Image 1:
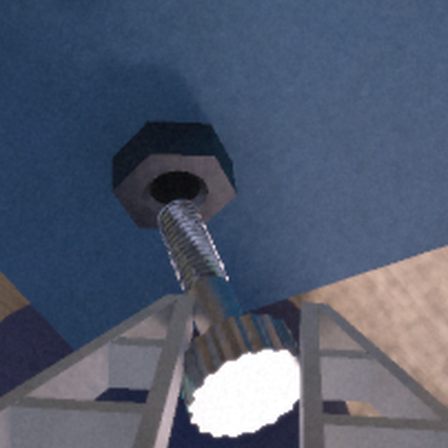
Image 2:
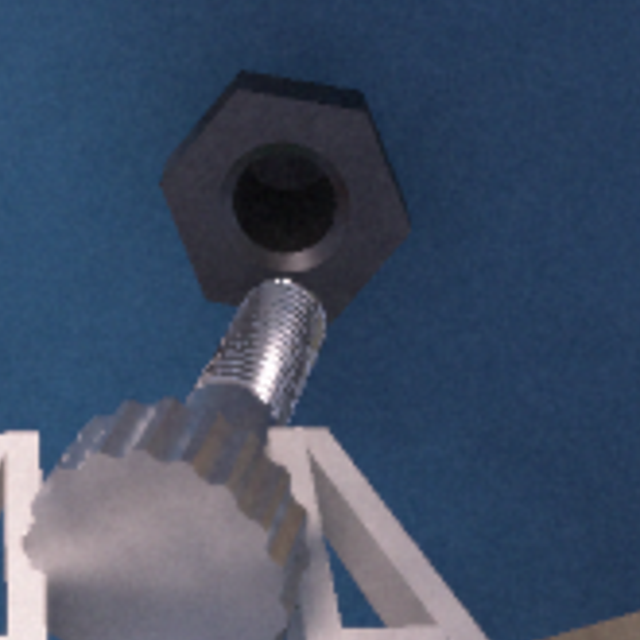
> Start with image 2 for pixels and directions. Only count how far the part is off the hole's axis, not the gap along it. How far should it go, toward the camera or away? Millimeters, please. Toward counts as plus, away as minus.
+5.2 mm
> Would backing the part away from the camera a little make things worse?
Yes
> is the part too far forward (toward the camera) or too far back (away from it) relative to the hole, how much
too far back, 5.2 mm
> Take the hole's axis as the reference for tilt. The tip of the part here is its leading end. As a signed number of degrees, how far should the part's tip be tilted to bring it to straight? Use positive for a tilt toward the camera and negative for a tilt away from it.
-7°
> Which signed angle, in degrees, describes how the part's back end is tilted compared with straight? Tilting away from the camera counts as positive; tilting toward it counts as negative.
+7°
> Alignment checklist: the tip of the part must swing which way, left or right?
left
